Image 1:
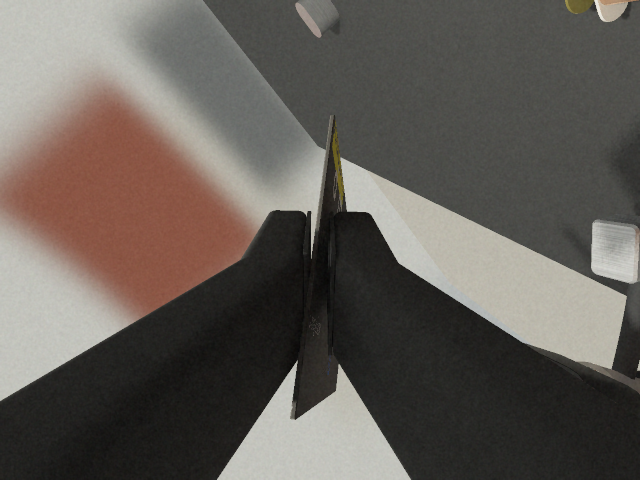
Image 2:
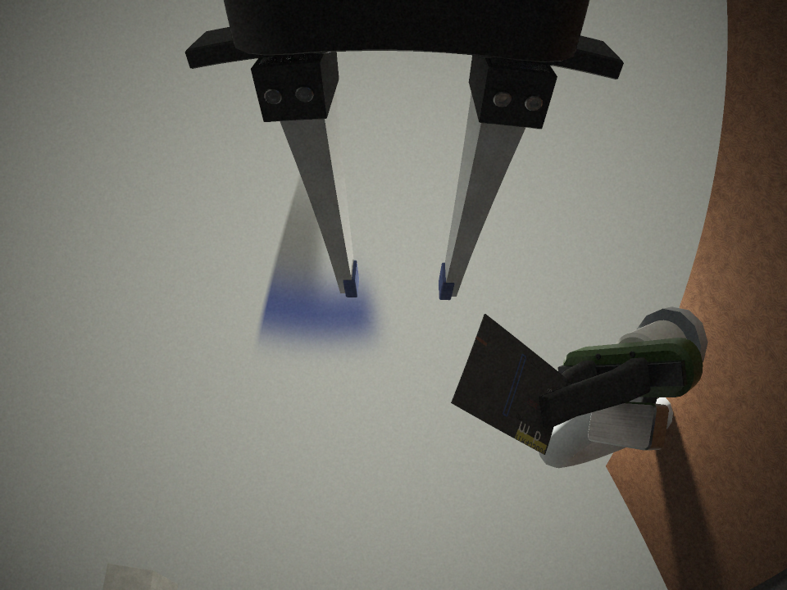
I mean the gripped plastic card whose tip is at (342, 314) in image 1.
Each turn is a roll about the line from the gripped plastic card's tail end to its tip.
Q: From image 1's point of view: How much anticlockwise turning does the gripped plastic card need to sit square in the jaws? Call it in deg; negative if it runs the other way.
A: 6

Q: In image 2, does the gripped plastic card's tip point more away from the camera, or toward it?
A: Toward

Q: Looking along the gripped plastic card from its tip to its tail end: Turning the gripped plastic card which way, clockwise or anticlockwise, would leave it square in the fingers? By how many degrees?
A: Clockwise, 6 degrees
